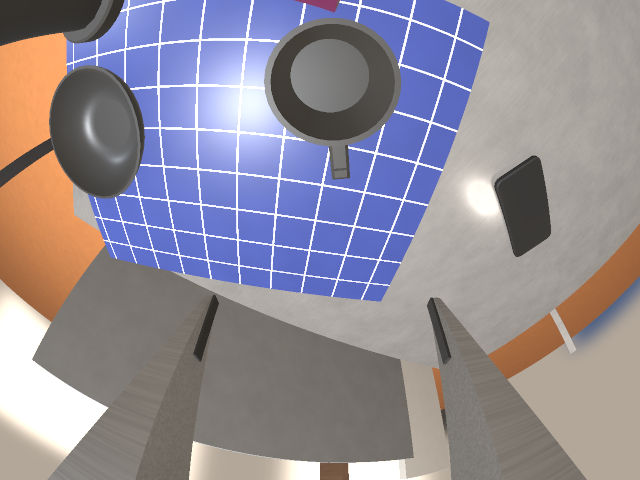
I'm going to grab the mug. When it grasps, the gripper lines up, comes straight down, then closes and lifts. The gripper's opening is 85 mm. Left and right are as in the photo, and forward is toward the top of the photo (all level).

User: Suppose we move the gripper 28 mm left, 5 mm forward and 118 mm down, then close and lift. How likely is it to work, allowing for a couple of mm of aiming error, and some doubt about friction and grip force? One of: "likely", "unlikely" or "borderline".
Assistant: unlikely
